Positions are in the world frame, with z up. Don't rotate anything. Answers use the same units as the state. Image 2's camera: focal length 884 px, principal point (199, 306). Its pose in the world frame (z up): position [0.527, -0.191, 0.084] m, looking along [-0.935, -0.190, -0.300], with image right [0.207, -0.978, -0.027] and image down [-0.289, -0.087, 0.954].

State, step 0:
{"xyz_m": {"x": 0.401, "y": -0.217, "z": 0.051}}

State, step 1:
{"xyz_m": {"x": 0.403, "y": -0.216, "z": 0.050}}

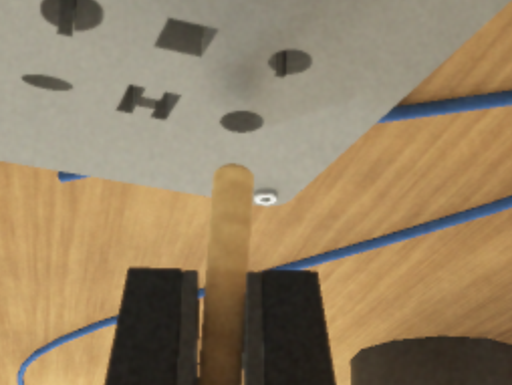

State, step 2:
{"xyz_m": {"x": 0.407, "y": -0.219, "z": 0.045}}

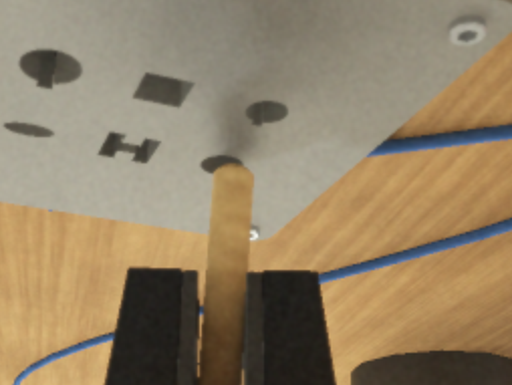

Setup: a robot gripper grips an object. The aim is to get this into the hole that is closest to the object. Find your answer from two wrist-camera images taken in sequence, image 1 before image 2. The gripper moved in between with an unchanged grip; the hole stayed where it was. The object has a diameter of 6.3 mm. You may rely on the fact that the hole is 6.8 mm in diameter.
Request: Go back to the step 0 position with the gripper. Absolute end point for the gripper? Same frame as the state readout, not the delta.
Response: {"x": 0.401, "y": -0.217, "z": 0.051}
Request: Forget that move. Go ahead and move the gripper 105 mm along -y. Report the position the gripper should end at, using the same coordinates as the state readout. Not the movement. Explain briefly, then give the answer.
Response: Now at {"x": 0.407, "y": -0.219, "z": 0.045}
Move by {"x": 0.000, "y": -0.105, "z": 0.000}
x: 0.407 + 0.000 = 0.407
y: -0.219 - 0.105 = -0.324
z: 0.045 + 0.000 = 0.045
=> {"x": 0.407, "y": -0.324, "z": 0.045}
